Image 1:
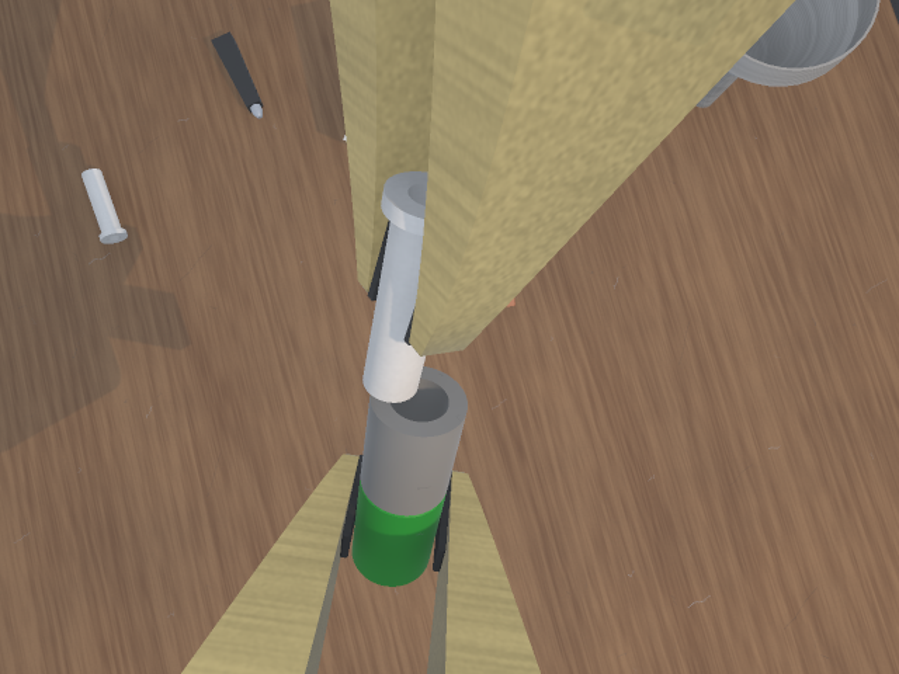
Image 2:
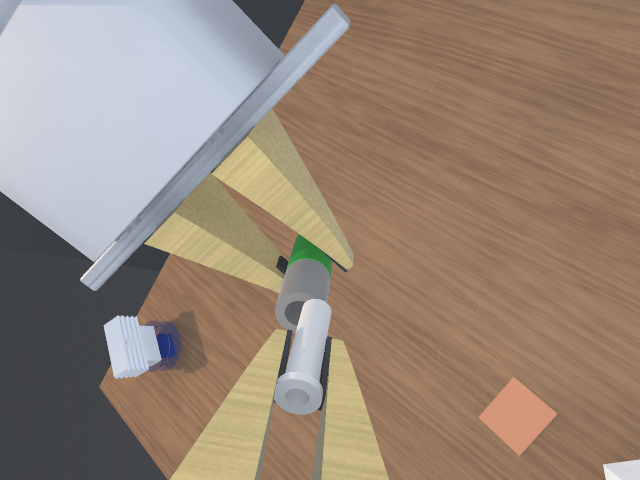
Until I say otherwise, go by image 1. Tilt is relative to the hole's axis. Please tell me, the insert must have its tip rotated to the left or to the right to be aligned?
To the right.

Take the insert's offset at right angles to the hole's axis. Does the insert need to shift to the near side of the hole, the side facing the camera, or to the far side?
near

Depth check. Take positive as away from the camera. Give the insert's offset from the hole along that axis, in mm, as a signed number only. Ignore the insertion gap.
+2

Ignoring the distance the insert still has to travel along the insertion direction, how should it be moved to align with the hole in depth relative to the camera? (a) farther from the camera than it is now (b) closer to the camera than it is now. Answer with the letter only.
b

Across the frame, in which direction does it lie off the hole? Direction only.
left
